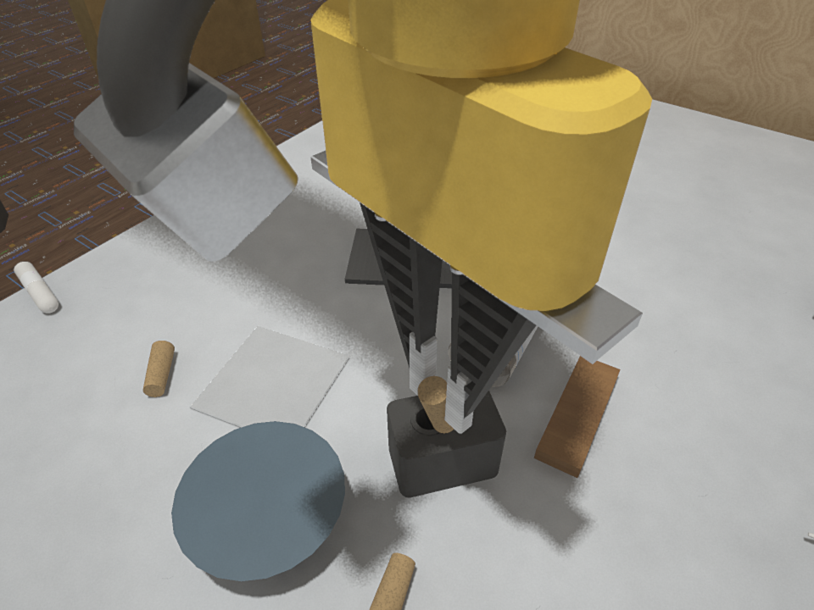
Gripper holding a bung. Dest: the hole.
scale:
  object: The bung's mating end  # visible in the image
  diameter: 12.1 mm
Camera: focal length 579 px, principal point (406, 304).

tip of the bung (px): (444, 421)
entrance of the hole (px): (429, 418)
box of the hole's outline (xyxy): [415, 407, 442, 429]
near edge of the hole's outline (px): (428, 429)
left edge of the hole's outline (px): (415, 417)
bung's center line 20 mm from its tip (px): (437, 402)
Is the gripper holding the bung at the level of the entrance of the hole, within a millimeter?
no
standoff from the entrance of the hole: 8.0 mm
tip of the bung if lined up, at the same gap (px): (429, 408)
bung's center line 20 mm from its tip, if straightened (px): (446, 394)
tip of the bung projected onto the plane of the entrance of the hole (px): (444, 431)
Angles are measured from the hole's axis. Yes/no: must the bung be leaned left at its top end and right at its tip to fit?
no
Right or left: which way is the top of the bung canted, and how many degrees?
Left, 10 degrees
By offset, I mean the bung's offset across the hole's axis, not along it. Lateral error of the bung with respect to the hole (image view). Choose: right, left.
Right
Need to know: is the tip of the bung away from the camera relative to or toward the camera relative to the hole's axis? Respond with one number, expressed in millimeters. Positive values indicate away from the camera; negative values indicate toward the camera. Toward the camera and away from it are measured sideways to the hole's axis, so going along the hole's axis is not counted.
-6.6
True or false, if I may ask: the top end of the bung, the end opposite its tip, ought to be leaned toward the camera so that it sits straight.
False
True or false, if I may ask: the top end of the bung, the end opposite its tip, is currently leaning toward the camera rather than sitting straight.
True
